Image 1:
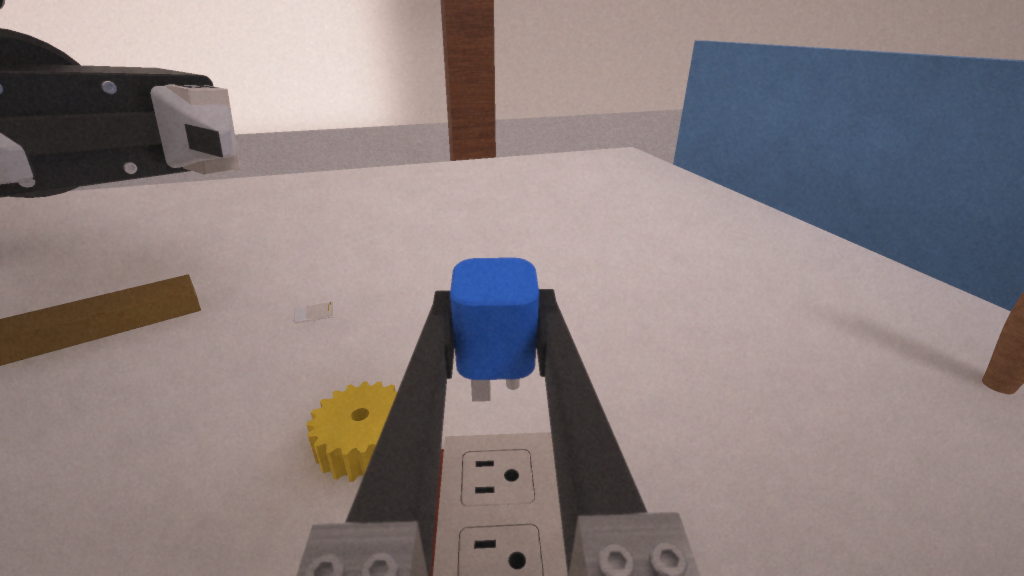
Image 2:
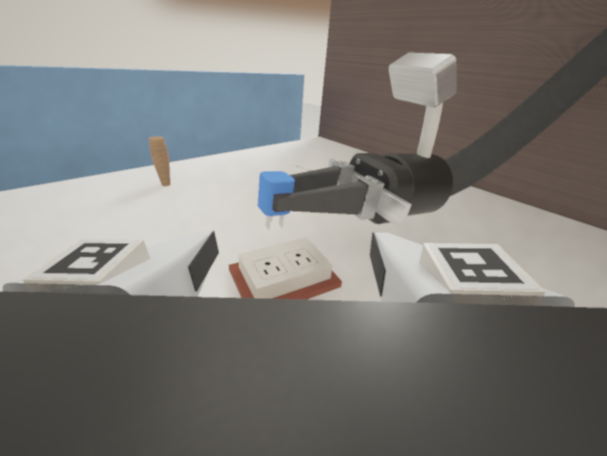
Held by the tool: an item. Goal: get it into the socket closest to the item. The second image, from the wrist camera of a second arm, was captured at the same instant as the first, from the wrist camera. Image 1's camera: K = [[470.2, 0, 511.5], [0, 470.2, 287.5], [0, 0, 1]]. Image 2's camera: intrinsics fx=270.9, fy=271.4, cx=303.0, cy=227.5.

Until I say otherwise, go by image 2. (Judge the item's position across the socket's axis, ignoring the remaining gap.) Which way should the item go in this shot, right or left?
It should go left.

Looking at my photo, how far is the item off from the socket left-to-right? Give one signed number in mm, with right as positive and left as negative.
+1.6 mm

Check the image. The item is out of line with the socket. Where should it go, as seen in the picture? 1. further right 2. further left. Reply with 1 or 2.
2

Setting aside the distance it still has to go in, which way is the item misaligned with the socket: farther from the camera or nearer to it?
Farther

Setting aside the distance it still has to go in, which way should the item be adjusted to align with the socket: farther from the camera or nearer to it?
Nearer

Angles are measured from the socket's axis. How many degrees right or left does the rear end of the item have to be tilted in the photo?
4° left.

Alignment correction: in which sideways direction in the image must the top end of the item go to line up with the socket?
Left

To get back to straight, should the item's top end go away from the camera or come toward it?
Toward

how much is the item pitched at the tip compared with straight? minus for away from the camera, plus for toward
+2°

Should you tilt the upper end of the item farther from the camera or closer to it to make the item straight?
closer
